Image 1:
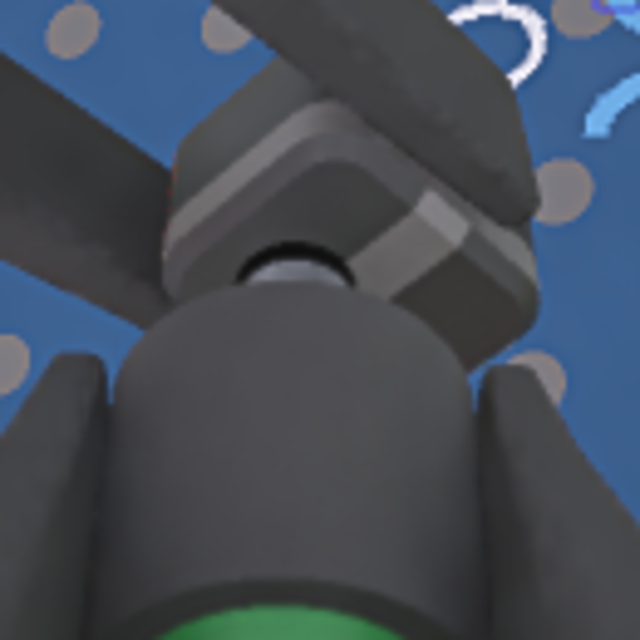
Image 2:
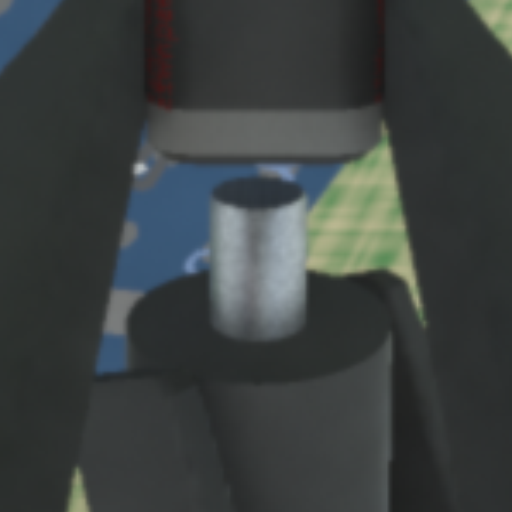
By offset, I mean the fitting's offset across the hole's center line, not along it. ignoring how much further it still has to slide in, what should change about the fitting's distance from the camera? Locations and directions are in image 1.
make it farther
